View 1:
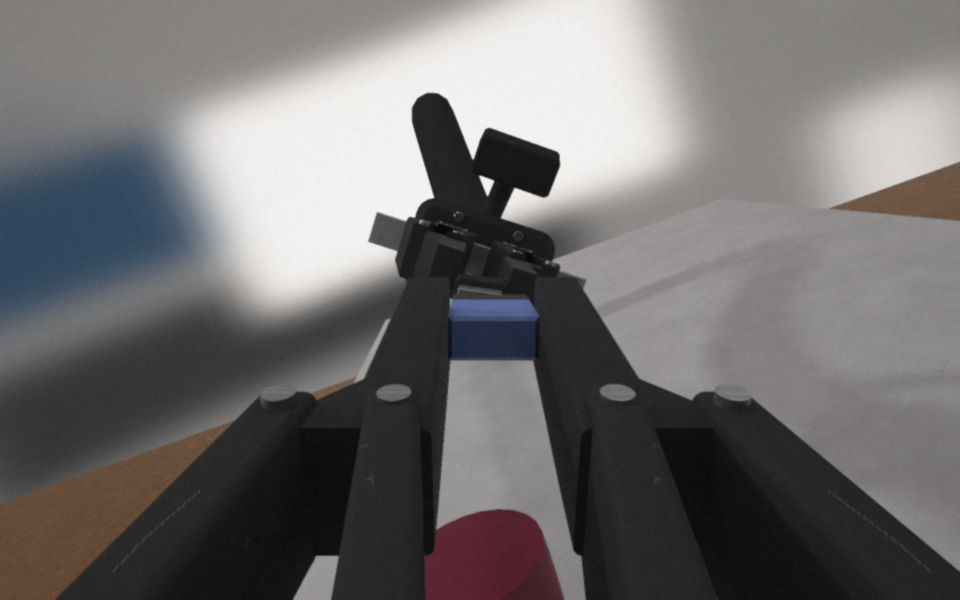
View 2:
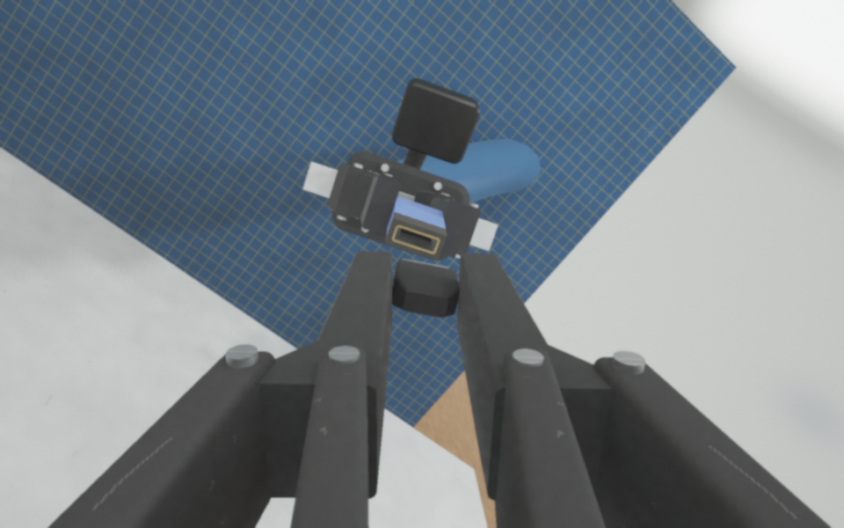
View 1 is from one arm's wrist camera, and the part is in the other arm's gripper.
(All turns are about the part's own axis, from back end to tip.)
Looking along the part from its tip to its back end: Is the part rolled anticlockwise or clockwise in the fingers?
anticlockwise
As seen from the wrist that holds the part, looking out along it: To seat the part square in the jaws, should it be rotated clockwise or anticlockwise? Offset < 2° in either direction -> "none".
anticlockwise
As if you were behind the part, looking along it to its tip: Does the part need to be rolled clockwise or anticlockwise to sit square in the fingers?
anticlockwise
